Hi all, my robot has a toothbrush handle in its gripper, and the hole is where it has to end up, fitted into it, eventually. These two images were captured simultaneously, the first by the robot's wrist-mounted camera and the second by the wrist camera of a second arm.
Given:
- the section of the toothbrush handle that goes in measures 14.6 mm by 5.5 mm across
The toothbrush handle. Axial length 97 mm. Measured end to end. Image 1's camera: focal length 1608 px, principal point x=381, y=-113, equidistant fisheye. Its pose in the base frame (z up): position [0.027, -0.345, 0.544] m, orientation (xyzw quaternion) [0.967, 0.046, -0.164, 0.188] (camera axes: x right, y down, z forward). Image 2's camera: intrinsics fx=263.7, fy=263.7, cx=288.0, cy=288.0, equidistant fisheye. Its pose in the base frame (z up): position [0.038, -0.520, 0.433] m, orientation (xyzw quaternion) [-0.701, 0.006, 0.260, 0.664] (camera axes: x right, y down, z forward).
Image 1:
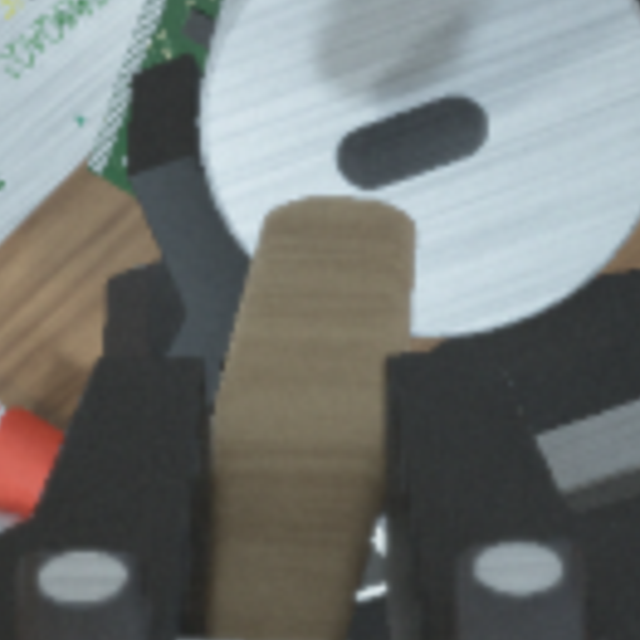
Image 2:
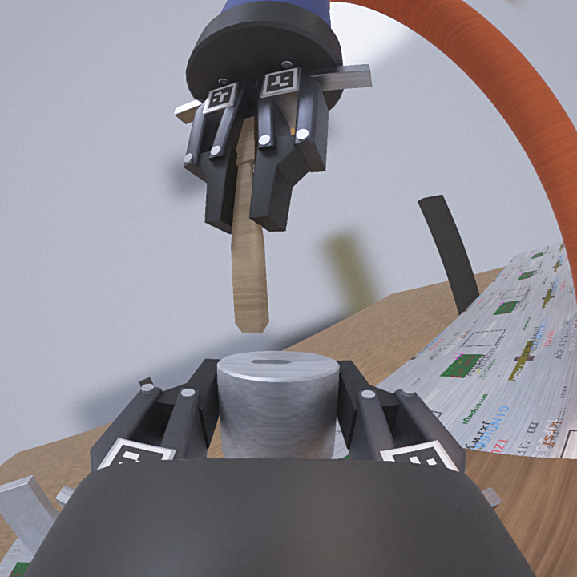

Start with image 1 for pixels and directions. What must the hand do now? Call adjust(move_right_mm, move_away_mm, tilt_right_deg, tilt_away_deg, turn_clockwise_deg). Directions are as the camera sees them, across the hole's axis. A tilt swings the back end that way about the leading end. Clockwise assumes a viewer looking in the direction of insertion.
adjust(7.2, -2.0, 4, -2, -21)
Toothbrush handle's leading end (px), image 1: x=341, y=211
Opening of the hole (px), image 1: x=412, y=143
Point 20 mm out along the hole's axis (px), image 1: x=421, y=225
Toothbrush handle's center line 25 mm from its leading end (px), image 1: x=320, y=346
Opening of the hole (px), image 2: x=271, y=361
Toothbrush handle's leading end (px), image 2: x=252, y=332
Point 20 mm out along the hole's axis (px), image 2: x=271, y=311
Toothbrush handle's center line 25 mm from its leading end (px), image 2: x=248, y=269
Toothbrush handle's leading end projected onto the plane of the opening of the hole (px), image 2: x=252, y=361
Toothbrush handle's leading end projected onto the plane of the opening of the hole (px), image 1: x=342, y=165
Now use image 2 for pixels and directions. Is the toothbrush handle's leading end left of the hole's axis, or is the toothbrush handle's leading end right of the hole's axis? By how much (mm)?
7 mm left
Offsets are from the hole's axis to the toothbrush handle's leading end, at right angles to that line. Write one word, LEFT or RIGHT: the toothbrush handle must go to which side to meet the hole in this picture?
RIGHT
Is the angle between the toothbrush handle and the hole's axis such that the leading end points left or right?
Right
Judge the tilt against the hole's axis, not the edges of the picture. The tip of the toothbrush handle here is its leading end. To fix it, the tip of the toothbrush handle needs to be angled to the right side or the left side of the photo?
It needs to be angled to the left side.
